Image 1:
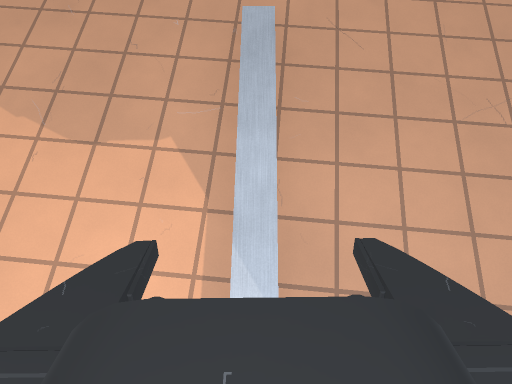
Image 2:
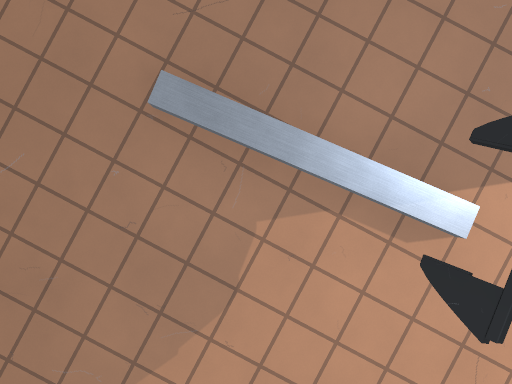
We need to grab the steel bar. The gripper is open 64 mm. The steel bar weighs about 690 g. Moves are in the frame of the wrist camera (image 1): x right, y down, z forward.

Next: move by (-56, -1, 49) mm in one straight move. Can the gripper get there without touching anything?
Yes

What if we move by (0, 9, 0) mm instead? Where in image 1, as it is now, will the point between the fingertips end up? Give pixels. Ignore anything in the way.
(255, 272)

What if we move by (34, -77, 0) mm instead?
(358, 9)

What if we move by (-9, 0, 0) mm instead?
(228, 246)

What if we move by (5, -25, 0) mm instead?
(269, 168)
